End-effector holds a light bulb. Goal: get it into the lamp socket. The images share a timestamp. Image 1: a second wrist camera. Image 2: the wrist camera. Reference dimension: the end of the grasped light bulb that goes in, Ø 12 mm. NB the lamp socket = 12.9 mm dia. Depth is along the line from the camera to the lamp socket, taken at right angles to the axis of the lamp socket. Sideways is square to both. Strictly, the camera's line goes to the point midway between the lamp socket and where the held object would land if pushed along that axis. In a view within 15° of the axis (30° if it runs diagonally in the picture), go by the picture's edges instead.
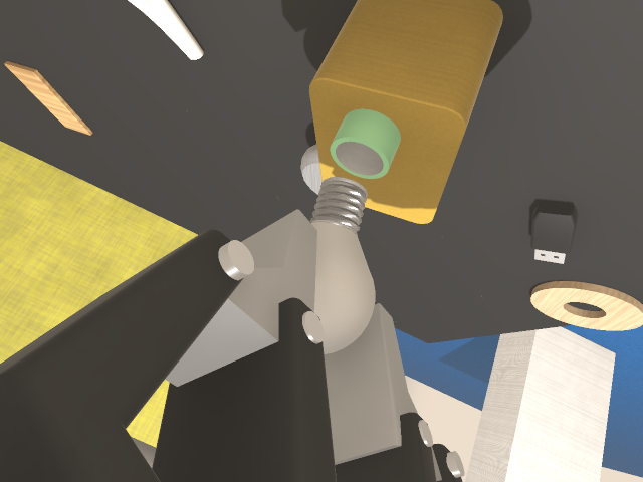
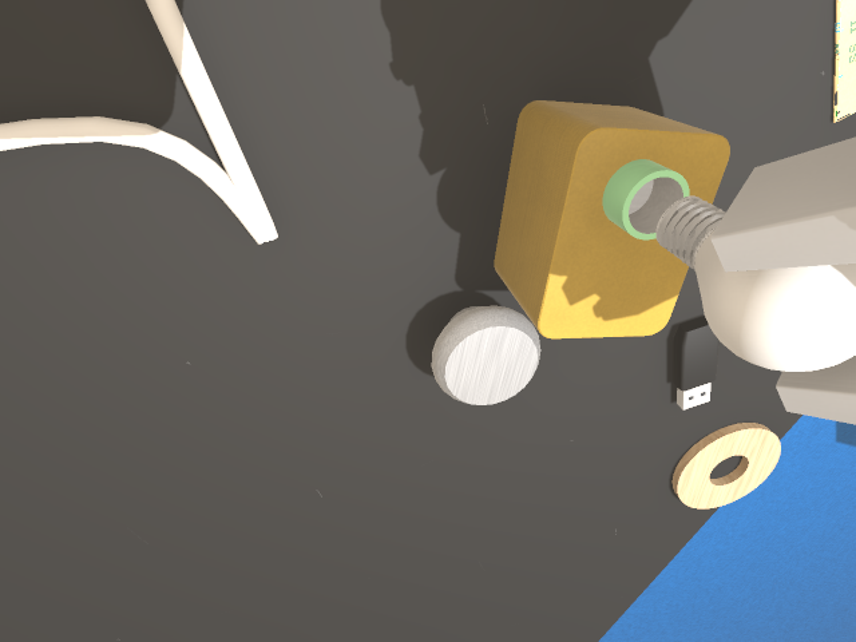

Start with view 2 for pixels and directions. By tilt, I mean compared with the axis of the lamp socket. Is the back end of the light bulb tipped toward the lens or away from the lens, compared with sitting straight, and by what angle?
Away from the lens, 9°
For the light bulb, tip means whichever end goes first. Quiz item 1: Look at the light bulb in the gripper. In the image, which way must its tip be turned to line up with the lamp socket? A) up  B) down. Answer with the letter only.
B
